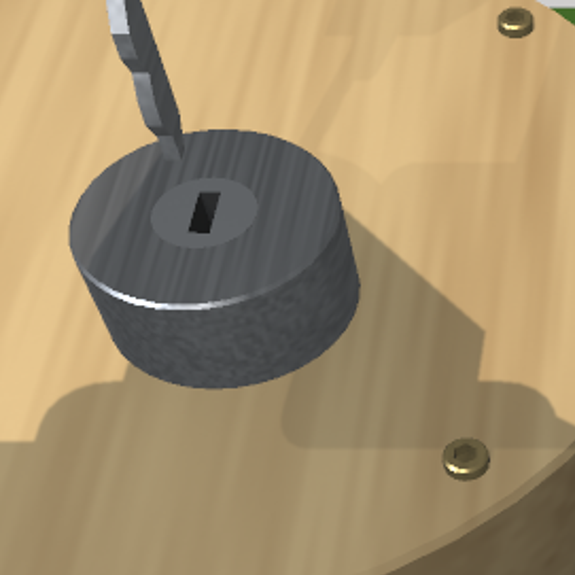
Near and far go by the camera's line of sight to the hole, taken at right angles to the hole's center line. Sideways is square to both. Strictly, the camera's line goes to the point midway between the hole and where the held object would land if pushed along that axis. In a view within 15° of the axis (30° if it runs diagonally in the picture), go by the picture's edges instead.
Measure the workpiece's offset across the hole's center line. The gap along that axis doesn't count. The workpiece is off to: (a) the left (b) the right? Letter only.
a
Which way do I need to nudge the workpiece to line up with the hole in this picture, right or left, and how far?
Right, 0.9 mm
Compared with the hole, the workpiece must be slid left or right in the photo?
Right
